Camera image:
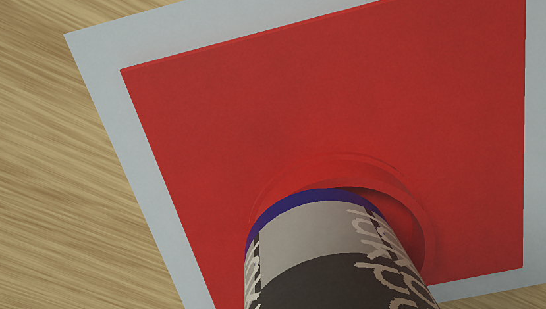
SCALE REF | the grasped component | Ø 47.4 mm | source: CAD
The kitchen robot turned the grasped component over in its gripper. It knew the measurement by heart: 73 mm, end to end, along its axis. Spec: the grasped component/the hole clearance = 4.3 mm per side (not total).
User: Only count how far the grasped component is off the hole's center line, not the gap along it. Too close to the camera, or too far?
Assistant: Too close.
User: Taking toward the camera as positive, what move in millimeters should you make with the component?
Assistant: -9.1 mm
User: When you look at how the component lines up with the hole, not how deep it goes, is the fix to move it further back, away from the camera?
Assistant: Yes
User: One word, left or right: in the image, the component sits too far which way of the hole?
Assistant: left
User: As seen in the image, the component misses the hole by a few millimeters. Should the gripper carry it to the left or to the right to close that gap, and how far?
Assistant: To the right, 7.3 mm
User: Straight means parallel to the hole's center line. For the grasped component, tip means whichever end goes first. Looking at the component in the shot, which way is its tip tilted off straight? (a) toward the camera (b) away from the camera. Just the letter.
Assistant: a
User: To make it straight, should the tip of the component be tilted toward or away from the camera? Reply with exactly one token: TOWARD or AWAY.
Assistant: AWAY
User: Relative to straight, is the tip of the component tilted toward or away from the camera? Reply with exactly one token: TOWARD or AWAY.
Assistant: TOWARD
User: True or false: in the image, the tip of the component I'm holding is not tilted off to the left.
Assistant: False
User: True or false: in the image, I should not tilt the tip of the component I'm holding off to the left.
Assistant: True
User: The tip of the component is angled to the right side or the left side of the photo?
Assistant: It is angled to the left side.
